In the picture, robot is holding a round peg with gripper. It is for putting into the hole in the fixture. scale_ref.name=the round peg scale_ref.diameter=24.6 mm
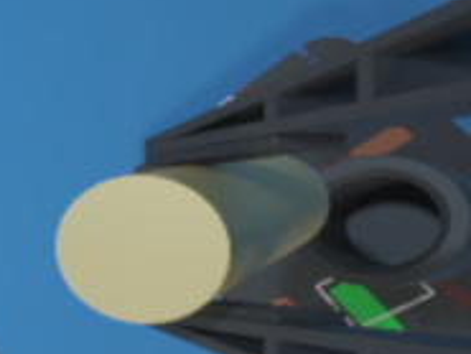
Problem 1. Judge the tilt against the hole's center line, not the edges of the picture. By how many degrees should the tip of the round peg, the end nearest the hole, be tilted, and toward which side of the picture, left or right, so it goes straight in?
4.8° to the right
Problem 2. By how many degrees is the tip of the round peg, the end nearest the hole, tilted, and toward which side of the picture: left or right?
4.8° to the left
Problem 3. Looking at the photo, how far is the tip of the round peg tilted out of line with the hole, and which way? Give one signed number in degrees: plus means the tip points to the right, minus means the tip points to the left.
-4.8°
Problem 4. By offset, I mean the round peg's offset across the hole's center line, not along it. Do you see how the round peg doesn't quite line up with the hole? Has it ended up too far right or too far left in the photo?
It's ended up too far left.
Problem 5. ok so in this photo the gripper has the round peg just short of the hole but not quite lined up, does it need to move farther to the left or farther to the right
farther to the right
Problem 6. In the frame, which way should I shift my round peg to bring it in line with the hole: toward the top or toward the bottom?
bottom
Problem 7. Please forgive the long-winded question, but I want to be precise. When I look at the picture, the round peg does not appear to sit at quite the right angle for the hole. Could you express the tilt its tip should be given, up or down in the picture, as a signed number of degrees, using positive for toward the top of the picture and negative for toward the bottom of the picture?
-7.3°
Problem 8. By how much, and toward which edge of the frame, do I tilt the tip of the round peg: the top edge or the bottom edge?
7.3° toward the bottom edge
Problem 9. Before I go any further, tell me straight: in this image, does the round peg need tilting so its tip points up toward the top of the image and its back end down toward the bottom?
No
